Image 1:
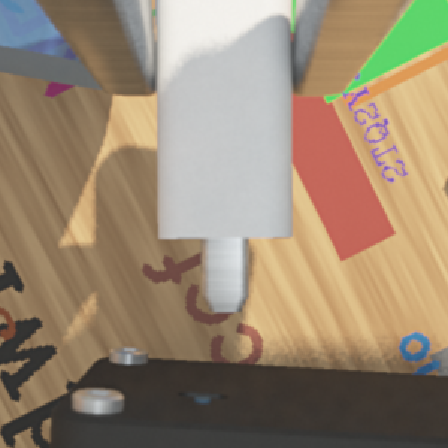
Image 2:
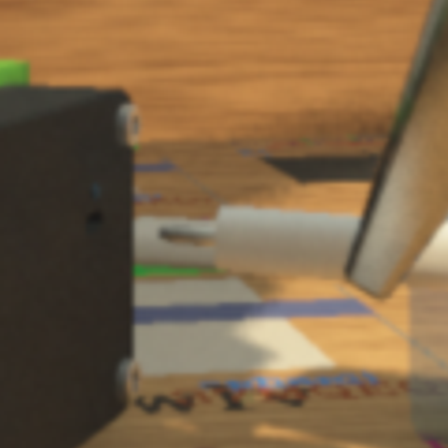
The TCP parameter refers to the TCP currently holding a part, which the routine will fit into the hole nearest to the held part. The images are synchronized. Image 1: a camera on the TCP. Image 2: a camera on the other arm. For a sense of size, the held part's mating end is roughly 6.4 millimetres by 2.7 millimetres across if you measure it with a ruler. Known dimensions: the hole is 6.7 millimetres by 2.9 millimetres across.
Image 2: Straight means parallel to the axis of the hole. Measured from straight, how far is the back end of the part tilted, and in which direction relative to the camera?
4°, away from the camera

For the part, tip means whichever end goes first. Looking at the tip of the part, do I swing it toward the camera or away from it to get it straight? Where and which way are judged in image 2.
Away

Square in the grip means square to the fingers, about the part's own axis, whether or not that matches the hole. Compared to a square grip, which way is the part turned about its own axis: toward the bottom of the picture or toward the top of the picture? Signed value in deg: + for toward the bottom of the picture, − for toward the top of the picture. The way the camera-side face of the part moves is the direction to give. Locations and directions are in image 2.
-10

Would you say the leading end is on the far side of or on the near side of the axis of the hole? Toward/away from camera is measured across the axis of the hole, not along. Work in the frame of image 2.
Near side

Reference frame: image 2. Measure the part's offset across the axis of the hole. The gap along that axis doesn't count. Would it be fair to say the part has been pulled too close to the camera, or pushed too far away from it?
pulled

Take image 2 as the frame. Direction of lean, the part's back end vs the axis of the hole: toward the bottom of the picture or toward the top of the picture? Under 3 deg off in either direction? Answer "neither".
neither

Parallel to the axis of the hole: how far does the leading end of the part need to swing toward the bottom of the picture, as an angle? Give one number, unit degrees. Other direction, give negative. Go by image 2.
1

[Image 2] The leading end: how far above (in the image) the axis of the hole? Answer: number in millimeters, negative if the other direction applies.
-1
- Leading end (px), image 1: (225, 311)
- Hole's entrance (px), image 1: (203, 395)
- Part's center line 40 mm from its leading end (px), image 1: (223, 2)
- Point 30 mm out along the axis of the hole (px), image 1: (216, 166)
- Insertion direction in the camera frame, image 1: [-0.06, 0.99, 0.08]
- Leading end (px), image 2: (162, 232)
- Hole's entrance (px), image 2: (94, 221)
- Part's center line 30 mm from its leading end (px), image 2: (375, 249)
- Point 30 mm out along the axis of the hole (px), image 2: (296, 235)
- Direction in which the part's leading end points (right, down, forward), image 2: [-0.96, -0.01, 0.29]
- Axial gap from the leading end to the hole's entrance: 11 mm
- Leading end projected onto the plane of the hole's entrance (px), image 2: (88, 227)
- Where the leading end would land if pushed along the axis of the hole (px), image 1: (220, 395)

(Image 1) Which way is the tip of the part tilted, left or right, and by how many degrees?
Right, 4 degrees

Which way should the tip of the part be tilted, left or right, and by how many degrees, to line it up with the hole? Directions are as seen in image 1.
Left, 4 degrees

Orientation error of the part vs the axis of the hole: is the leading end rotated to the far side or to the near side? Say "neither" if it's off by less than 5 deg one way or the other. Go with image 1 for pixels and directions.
neither
